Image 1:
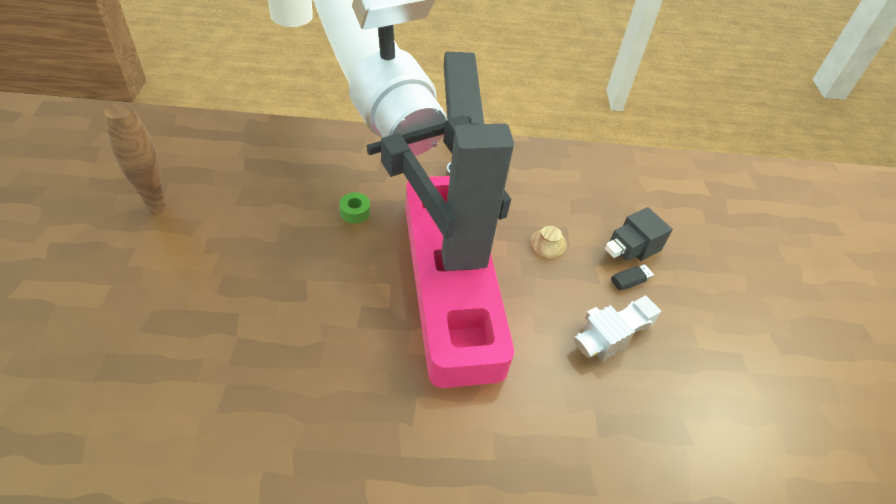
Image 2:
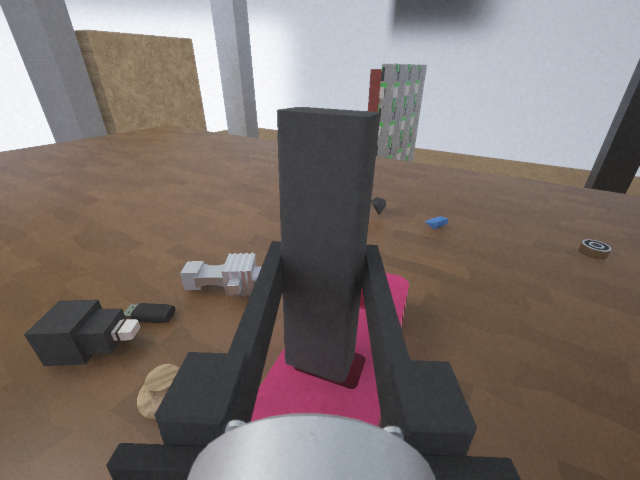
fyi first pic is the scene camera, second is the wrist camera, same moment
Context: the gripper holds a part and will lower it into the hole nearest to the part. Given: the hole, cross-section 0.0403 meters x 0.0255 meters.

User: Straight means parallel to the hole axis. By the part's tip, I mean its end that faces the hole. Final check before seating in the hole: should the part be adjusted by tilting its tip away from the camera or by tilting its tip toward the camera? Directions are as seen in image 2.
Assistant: It should be adjusted by tilting its tip 2° away from the camera.
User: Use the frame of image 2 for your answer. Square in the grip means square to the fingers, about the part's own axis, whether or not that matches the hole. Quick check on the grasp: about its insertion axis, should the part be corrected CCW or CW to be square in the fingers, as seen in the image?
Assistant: CCW
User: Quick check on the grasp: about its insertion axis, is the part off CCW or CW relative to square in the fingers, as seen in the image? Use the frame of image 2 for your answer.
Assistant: CW
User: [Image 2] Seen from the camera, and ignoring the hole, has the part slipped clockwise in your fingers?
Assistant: Yes
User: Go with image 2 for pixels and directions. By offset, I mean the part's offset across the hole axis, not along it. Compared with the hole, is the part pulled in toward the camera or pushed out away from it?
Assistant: Pushed out
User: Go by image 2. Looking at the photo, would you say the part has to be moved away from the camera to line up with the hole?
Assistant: No
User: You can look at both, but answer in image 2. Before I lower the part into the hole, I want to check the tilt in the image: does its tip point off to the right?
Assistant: No
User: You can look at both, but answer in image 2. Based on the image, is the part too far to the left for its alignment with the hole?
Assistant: Yes
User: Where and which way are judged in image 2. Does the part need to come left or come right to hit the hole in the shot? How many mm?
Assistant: Right, 6.2 mm
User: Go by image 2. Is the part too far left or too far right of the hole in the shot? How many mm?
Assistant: Left, 6.2 mm
